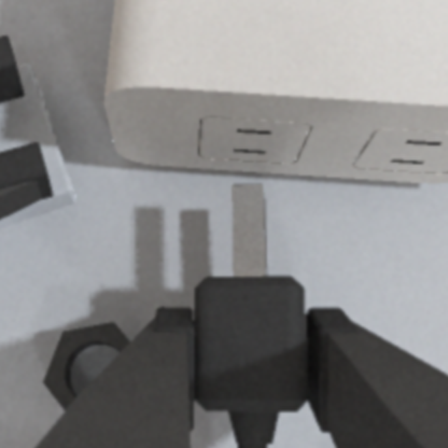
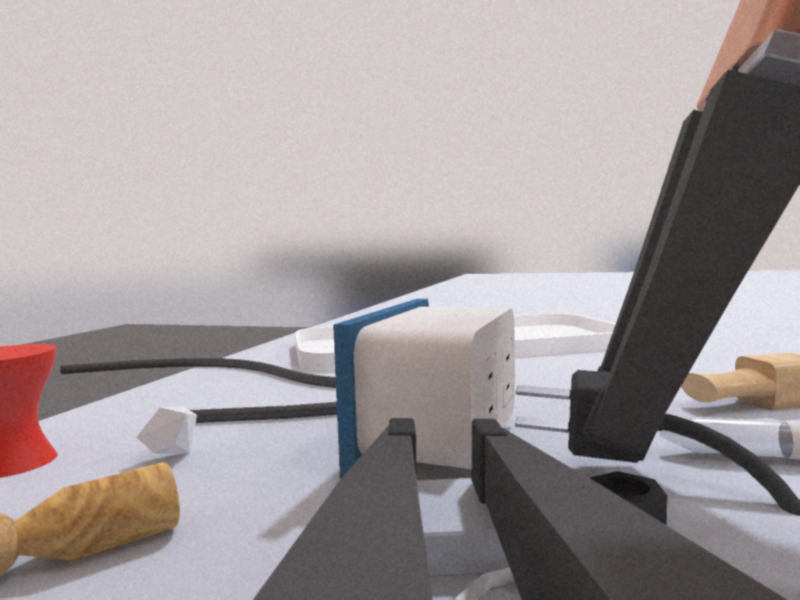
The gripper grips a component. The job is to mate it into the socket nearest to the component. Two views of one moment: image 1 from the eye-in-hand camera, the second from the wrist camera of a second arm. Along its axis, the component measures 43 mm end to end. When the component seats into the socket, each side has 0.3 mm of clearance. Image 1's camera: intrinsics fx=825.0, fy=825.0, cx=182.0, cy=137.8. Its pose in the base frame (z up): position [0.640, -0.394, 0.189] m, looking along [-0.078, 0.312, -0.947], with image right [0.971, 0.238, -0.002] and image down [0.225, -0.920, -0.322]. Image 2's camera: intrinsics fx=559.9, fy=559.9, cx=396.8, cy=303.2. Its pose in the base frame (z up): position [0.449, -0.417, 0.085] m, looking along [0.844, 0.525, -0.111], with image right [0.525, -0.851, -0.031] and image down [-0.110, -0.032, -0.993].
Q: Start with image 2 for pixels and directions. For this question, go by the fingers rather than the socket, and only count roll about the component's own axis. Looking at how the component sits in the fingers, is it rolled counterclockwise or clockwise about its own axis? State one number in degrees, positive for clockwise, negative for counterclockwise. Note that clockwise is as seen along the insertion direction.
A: -8
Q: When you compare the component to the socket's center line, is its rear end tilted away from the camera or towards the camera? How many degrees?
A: Away, 4°
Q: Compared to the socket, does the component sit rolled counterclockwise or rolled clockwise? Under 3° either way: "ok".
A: Counterclockwise
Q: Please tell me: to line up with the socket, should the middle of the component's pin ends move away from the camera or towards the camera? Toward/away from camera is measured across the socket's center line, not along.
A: Towards
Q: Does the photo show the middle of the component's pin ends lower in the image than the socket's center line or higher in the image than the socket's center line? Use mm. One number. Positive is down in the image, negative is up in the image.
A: 4.1
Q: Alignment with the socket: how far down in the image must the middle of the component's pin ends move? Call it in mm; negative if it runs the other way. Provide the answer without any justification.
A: -4.1
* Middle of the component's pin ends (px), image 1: (249, 191)
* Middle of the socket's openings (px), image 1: (251, 142)
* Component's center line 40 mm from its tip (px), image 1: (253, 391)
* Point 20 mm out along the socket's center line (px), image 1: (247, 236)
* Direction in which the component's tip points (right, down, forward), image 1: [0.00, -0.96, 0.28]
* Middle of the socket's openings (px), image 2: (490, 392)
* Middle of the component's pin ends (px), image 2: (516, 405)
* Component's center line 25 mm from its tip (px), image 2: (587, 412)
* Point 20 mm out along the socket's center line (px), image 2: (545, 396)
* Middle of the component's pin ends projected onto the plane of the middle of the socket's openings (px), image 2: (491, 403)
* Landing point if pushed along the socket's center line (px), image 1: (251, 148)
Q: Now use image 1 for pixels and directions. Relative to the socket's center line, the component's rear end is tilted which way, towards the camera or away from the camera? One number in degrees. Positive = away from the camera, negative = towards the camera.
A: 2
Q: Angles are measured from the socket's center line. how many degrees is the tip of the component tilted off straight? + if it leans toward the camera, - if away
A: +2°
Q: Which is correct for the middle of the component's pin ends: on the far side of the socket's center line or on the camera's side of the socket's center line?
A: Far side
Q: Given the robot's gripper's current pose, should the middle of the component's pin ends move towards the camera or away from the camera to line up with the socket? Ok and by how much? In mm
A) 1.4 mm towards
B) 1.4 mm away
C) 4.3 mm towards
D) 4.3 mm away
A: C
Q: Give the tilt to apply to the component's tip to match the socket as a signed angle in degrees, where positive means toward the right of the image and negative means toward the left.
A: +4°
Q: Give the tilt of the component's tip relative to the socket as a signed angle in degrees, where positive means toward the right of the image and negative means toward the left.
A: -4°
